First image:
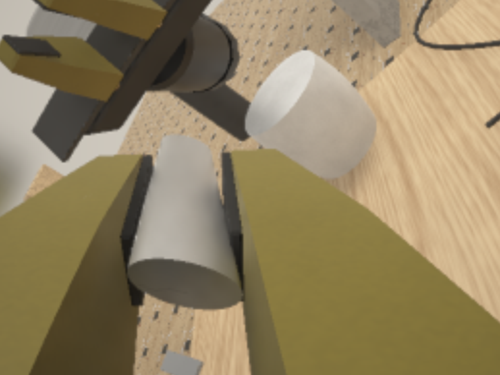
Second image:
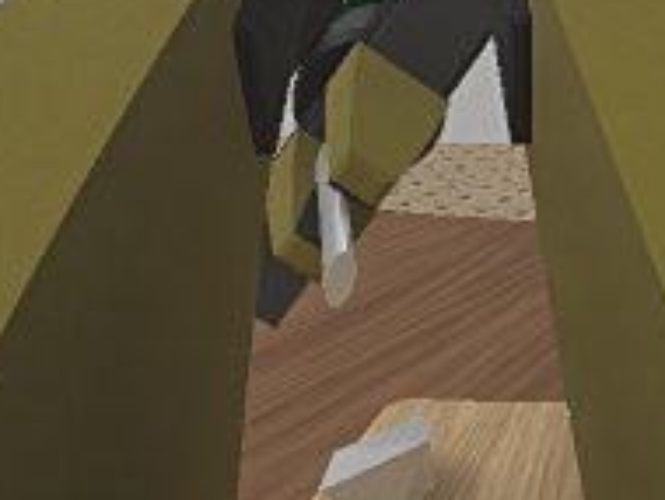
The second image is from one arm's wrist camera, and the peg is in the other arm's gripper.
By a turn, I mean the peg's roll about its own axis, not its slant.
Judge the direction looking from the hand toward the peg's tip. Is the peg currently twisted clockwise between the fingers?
Yes

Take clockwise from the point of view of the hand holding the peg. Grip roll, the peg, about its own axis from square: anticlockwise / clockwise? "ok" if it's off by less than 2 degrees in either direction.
Clockwise

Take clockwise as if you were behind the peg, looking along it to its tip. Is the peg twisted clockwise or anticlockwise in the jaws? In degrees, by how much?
Clockwise, 19 degrees
